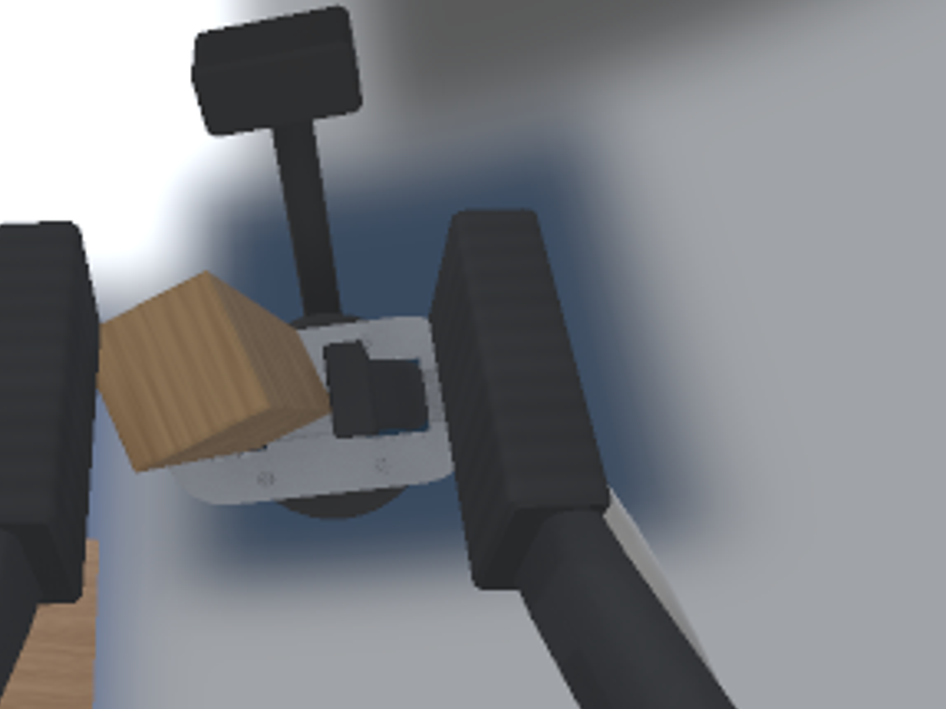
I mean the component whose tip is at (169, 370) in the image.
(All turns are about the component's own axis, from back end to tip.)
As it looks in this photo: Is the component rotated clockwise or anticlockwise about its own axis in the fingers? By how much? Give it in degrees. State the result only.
Anticlockwise, 19°

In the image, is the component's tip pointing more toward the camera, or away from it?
Toward
